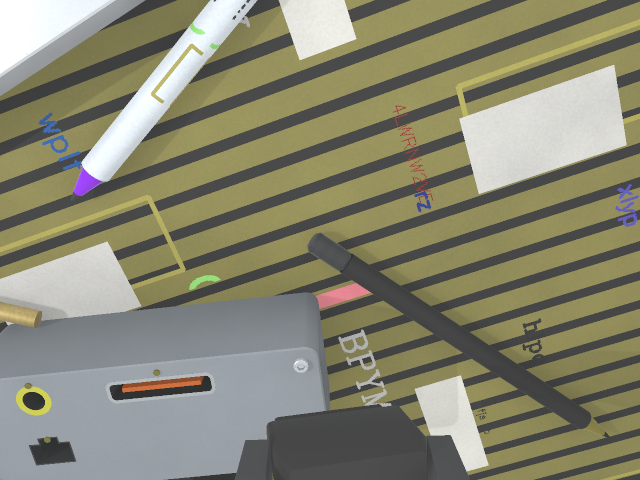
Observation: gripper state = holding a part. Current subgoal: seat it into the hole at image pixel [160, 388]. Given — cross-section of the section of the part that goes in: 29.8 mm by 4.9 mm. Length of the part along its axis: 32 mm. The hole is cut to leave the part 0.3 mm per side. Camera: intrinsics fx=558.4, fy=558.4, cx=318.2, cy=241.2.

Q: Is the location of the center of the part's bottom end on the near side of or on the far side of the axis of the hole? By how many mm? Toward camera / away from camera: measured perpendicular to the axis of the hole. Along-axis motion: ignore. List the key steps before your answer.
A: Leading end at (329, 418), hole at (160, 388)
Gap along the axis ≈ 15.8 mm
Pushed straight in, it lands at (327, 384)
Its miss has a component of 32.6 px to the near side
Scale that way ≈ 2.82 px/mm
Offset = 32.6 / 2.82 = 11.6 mm
Final answer: near side, 11.6 mm

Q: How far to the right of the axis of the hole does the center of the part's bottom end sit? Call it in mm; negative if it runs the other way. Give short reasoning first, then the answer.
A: Leading end at (329, 418), hole at (160, 388)
Gap along the axis ≈ 15.8 mm
Pushed straight in, it lands at (327, 384)
Its miss has a component of 163.3 px right
Scale that way ≈ 3.37 px/mm
Offset = 163.3 / 3.37 = 48.5 mm
Final answer: 48.5

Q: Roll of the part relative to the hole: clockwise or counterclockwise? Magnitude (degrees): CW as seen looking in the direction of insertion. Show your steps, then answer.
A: Across its leading end, its midline runs from (274, 426) to (381, 411)
Matched to the hole, that would run from (275, 430) to (381, 407)
So it's rolled about 5° clockwise
Final answer: clockwise, 5°

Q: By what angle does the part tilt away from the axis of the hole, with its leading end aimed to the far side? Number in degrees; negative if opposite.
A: 17

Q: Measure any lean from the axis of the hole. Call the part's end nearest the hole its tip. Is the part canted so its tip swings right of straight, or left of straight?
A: Left

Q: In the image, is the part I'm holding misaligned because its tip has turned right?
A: No

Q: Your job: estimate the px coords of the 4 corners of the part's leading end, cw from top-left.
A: (273, 417), (381, 403), (382, 420), (275, 434)

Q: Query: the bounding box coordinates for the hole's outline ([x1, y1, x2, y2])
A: [108, 375, 212, 400]

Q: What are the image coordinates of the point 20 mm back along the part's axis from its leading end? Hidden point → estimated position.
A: (347, 453)

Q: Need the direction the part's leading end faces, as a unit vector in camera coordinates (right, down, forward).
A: [-0.19, -0.09, 0.98]

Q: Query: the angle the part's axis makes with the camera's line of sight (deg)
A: 26°

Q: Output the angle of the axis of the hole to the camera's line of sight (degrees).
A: 38°
